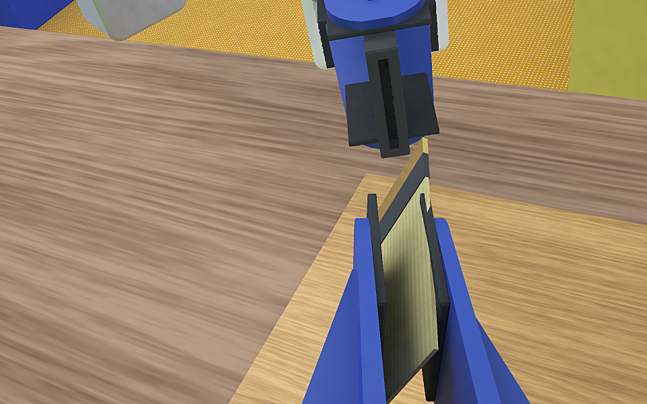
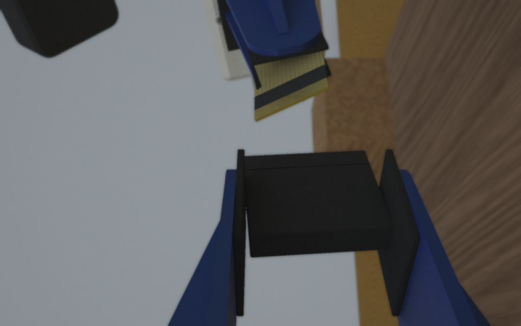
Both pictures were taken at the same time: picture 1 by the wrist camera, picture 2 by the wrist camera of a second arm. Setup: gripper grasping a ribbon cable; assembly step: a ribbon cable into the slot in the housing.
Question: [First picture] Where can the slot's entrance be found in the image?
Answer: (389, 107)
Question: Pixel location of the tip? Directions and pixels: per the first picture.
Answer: (399, 179)
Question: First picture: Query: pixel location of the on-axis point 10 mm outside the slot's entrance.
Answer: (393, 134)
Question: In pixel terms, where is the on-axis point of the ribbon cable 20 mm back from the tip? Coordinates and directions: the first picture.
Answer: (400, 263)
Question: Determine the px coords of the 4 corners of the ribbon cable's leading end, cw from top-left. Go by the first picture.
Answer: (422, 137), (427, 138), (379, 216), (374, 215)
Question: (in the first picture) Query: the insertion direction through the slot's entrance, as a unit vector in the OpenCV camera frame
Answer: [0.00, -0.65, 0.76]
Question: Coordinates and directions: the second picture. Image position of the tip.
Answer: (291, 104)
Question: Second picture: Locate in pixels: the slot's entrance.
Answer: (303, 163)
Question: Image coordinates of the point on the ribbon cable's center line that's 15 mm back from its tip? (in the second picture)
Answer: (288, 71)
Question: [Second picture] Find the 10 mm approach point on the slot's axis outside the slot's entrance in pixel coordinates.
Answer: (297, 137)
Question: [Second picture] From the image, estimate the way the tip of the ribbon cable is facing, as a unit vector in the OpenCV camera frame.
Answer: [0.01, 0.69, -0.72]
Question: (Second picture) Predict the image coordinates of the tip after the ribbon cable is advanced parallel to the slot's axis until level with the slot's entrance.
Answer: (304, 163)
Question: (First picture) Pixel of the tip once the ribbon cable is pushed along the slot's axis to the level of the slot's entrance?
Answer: (389, 108)
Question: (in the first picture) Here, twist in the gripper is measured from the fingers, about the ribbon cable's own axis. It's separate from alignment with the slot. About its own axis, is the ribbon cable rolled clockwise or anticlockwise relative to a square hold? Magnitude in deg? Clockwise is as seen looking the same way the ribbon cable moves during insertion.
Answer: clockwise, 20°
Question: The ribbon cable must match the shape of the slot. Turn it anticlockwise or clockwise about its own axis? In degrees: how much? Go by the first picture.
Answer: anticlockwise, 30°
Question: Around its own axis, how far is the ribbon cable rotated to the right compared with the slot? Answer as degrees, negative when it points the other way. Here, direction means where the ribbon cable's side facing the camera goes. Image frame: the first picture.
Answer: 30
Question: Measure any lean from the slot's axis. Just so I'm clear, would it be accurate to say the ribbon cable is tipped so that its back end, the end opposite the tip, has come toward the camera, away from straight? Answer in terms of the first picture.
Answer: No
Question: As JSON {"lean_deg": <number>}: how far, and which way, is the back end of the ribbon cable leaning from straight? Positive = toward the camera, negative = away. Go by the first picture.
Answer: {"lean_deg": -4}
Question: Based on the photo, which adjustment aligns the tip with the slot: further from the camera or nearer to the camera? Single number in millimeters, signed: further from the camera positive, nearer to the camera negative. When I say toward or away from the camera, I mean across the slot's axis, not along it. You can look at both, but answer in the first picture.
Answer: -0.2
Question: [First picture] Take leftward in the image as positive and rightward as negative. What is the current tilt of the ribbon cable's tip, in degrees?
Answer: -5°
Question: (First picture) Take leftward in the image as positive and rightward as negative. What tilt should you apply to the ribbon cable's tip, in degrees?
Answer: 5°
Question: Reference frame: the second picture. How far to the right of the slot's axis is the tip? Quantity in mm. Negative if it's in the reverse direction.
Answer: 0.2
